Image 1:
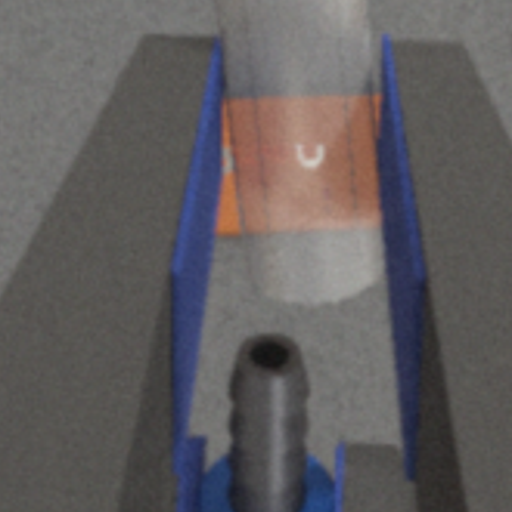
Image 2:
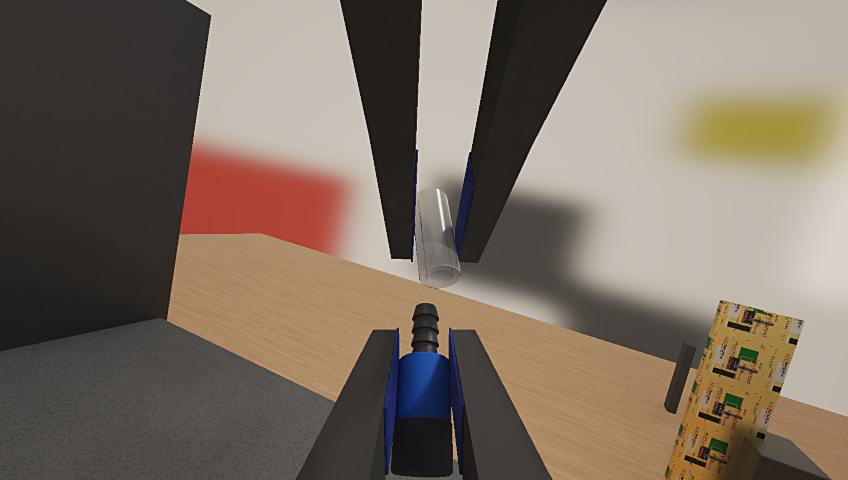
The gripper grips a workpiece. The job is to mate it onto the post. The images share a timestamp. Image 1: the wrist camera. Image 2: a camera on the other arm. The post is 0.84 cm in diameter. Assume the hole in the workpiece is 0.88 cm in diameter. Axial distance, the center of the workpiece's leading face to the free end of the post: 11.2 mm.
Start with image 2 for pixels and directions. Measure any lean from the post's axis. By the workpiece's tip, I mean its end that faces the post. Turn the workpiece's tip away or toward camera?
away

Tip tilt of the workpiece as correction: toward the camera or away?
As correction, the tip should be tilted 2° away from the camera.

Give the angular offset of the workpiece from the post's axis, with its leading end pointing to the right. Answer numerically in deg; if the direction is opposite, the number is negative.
7

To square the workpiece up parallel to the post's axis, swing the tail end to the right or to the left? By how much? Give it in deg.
7° right
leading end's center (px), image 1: (316, 260)
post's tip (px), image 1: (269, 354)
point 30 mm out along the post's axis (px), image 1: (273, 82)
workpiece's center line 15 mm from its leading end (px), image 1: (302, 119)
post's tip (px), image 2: (425, 307)
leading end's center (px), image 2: (440, 277)
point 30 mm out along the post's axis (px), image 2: (427, 233)
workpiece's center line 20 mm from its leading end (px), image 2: (433, 231)
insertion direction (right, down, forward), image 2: [-0.03, 0.80, -0.60]
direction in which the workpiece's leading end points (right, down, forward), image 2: [0.09, 0.77, -0.63]
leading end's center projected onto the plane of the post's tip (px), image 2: (440, 307)
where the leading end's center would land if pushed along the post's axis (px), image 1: (314, 358)
